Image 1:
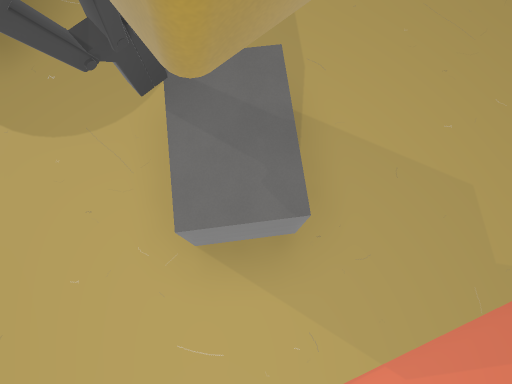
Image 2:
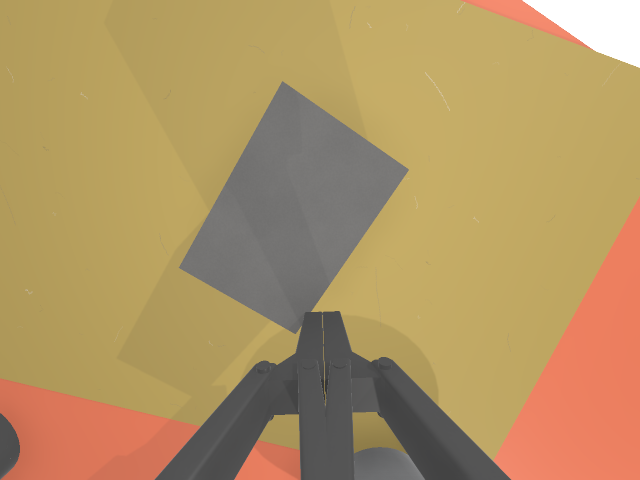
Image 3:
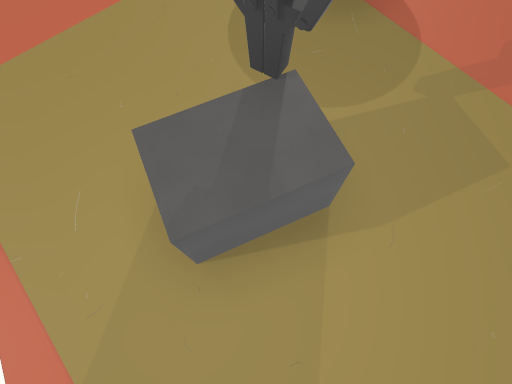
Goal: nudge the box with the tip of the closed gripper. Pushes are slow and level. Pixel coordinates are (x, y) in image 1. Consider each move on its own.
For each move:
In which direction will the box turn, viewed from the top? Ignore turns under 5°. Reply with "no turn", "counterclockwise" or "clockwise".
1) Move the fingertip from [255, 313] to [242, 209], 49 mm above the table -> no turn
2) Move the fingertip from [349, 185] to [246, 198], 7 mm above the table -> clockwise
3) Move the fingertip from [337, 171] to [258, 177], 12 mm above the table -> clockwise
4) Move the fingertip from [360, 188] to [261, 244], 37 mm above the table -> clockwise
